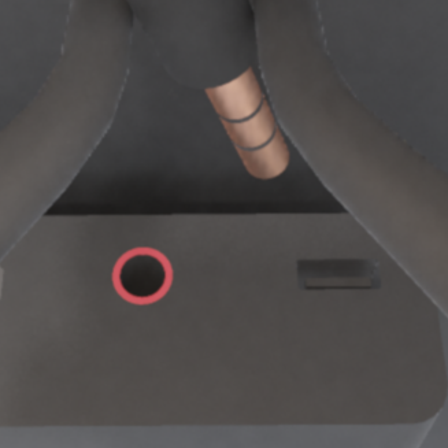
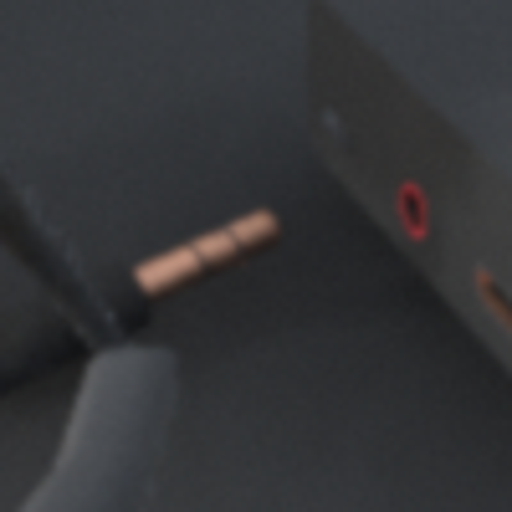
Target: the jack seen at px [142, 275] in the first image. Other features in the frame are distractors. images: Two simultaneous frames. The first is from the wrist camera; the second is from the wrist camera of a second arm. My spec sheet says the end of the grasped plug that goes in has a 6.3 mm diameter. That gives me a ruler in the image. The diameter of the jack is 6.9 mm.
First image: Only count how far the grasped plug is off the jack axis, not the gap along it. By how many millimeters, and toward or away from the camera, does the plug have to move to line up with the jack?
9.7 mm toward the camera.
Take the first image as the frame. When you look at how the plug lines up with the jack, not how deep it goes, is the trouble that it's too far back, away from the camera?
Yes
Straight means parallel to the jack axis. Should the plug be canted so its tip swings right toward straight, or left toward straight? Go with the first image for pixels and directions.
Left
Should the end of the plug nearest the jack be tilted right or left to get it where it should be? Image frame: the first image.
left
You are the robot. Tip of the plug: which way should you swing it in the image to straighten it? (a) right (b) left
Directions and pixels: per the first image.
b
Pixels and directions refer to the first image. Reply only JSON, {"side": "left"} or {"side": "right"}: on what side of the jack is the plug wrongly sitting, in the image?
{"side": "right"}
